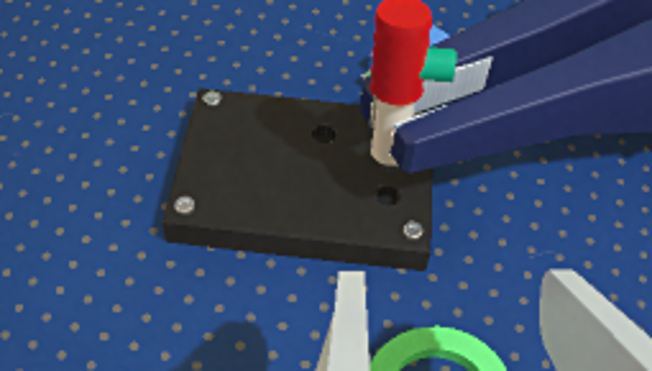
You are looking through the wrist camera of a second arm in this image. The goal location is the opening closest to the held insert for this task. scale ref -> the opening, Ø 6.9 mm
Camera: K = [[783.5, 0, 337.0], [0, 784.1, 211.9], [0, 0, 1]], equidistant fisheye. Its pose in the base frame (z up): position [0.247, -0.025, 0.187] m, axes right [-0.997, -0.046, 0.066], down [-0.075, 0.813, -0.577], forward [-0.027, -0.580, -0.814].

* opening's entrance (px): (388, 194)
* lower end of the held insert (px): (389, 164)
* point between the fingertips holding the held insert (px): (381, 126)
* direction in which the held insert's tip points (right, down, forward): [-0.02, 0.65, 0.76]
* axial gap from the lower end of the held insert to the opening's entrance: 11.8 mm
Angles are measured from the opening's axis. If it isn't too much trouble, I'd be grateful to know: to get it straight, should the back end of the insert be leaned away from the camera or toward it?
Toward
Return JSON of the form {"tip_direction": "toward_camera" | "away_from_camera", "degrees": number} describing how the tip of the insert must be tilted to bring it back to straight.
{"tip_direction": "away_from_camera", "degrees": 4}
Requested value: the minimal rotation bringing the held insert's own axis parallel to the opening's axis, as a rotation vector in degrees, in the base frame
[-5, -3, 0]
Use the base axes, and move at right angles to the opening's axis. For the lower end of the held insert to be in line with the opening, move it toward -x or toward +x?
-x
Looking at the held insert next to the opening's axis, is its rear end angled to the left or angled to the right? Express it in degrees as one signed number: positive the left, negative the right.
3
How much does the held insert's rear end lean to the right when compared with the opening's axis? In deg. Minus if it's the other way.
-3
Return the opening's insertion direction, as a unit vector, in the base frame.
[0.00, 0.00, -1.00]
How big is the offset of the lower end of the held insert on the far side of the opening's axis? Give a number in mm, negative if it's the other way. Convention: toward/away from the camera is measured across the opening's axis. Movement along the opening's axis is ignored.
1.2
